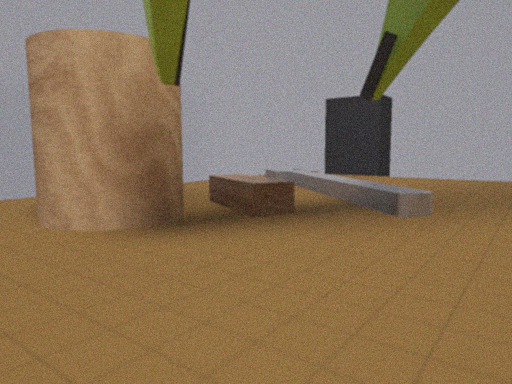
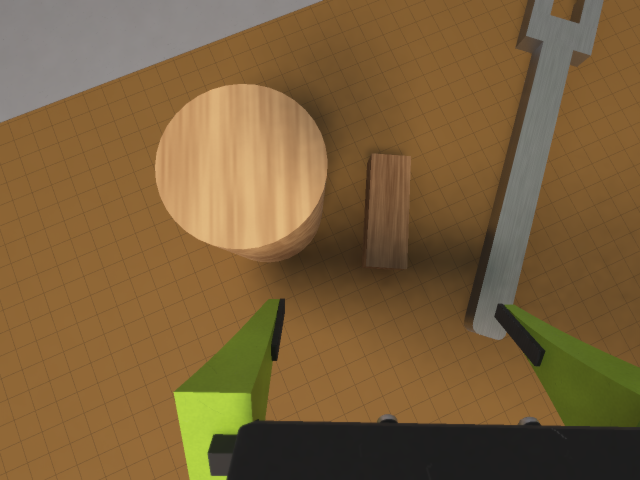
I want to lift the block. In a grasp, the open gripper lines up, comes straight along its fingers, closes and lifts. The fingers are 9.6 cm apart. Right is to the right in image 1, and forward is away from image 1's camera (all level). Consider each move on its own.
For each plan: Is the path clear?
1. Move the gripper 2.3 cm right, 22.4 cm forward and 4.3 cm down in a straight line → Yes.
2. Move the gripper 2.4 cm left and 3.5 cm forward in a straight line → No.
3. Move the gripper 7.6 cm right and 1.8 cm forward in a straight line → Yes.
